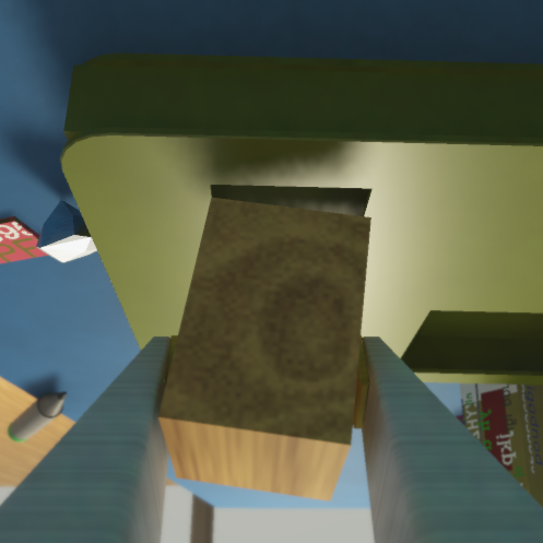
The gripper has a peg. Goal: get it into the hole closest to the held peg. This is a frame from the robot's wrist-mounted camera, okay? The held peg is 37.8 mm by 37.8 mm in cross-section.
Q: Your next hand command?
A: Tilt the peg's rear end 7° right and 9° away from the camera, pivoting on its tip. Shift the peg 11.1 mm away from the camera. Then guide it straight in.
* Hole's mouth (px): (287, 228)
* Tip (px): (286, 255)
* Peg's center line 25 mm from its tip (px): (273, 338)
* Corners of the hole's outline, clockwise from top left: (210, 184), (372, 188), (349, 264), (217, 260)
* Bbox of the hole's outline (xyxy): [210, 184, 372, 264]
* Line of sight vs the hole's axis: 59°
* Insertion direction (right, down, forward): [0.02, -0.94, 0.35]
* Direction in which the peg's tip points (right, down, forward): [0.15, -0.86, 0.48]
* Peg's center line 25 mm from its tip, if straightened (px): (286, 346)
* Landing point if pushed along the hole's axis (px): (287, 206)
